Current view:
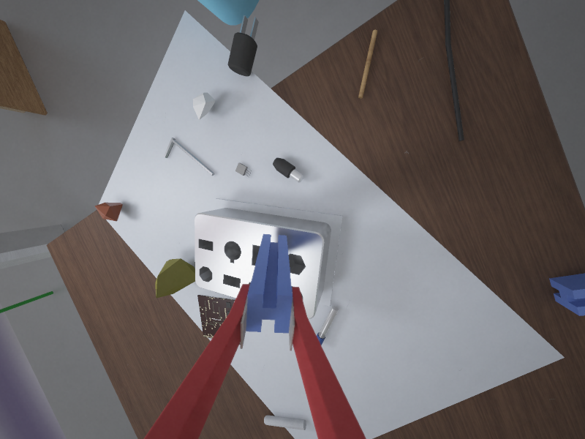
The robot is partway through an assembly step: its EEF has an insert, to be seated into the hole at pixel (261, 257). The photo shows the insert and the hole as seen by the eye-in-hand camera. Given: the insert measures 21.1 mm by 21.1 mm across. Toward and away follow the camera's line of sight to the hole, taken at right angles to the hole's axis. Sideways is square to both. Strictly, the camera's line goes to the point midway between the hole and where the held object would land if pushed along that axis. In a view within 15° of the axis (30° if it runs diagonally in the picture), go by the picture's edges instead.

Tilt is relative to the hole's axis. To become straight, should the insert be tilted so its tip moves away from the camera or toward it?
It should be tilted so its tip moves toward the camera.
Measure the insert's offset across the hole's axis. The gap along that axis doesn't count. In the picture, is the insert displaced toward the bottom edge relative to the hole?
No
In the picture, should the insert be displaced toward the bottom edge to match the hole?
Yes
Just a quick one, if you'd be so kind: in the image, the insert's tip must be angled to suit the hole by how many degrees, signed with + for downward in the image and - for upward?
+16°
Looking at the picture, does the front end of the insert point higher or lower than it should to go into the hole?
higher
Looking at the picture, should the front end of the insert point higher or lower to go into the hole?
lower
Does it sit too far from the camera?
No.
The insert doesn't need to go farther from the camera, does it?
Yes, it does.
